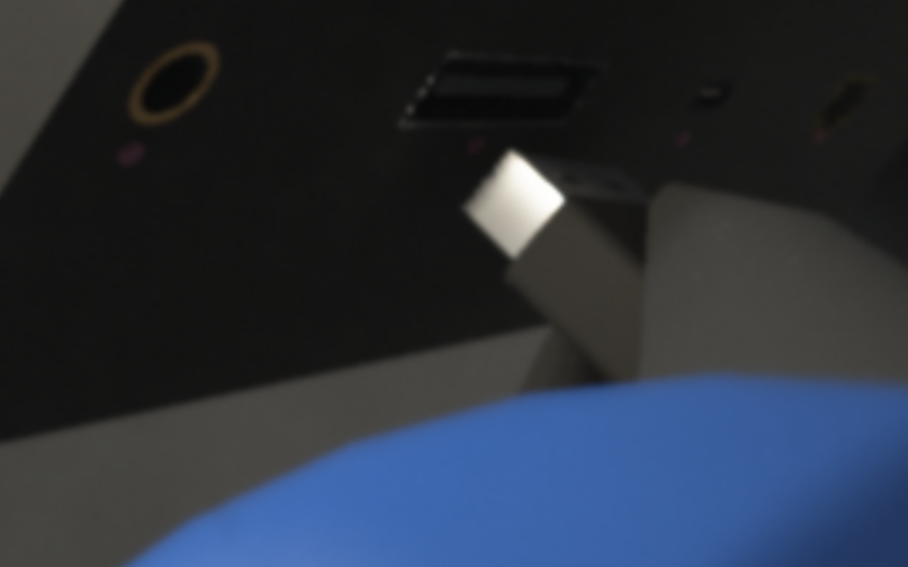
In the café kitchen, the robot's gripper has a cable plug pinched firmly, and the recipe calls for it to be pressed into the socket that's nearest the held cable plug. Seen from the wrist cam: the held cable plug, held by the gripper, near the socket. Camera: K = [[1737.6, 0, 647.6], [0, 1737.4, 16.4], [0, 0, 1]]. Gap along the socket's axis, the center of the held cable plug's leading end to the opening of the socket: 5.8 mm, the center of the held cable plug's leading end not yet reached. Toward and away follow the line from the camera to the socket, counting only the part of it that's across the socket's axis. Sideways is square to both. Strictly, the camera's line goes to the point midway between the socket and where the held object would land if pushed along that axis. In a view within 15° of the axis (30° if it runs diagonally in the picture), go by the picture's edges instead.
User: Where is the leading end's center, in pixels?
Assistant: (545, 186)
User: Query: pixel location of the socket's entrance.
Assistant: (510, 91)
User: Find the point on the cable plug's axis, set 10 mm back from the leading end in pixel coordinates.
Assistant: (613, 249)
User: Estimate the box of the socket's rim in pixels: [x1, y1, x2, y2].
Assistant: [402, 56, 604, 122]
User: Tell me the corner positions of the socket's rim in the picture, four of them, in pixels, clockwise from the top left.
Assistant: (448, 56), (604, 65), (563, 121), (402, 122)
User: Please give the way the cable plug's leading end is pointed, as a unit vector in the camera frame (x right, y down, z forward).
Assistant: [-0.71, -0.62, 0.34]
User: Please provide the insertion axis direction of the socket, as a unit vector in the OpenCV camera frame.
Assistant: [-0.69, -0.62, 0.38]
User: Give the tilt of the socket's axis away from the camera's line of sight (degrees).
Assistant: 66°
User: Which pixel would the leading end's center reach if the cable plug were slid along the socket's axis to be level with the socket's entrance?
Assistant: (508, 150)
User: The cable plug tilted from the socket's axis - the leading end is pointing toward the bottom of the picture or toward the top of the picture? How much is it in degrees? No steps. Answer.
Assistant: down, 1°
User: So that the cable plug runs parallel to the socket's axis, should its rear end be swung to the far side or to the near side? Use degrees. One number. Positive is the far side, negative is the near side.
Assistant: -2
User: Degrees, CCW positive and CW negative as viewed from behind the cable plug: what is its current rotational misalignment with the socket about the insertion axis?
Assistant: -8°
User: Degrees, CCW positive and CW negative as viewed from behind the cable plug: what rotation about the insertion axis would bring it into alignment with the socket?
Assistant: 8°
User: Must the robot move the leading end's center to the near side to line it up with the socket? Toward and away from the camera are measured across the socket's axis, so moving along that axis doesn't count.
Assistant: yes
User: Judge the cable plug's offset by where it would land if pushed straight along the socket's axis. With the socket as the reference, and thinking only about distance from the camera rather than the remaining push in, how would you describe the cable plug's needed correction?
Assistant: Closer to the camera
